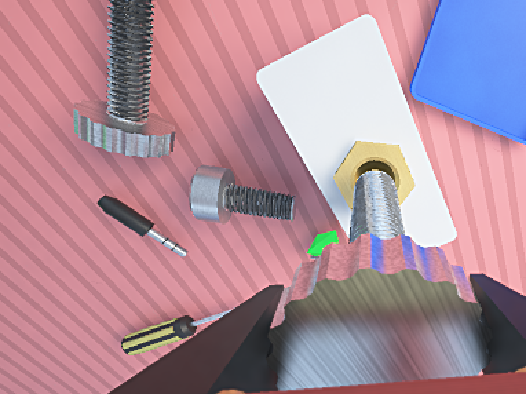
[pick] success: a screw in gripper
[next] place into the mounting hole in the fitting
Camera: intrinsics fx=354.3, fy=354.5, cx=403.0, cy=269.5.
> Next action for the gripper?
It's lined up and straight, so guide it straight in.
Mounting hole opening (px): (375, 182)
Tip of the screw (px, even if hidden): (375, 190)
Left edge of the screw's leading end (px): (355, 191)
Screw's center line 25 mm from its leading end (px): (376, 212)
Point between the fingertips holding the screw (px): (379, 301)
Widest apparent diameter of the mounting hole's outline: 42 px
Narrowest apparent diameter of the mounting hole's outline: 40 px
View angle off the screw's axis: 20°
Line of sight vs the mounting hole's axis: 19°
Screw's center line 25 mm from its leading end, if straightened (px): (376, 212)
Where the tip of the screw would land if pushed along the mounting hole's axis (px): (375, 182)
